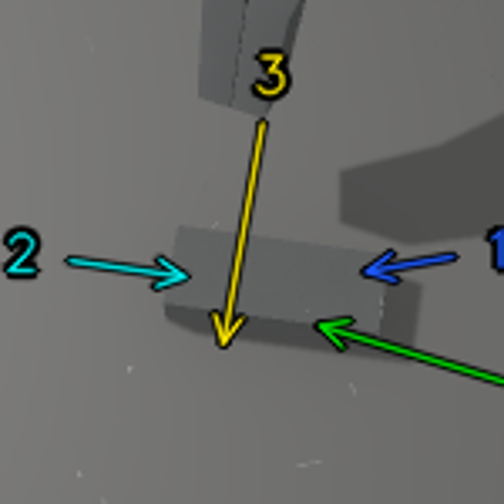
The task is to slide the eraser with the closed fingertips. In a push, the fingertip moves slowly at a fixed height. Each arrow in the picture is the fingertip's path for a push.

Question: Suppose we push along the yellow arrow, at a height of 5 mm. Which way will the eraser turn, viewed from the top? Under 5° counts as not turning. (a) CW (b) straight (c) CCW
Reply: c
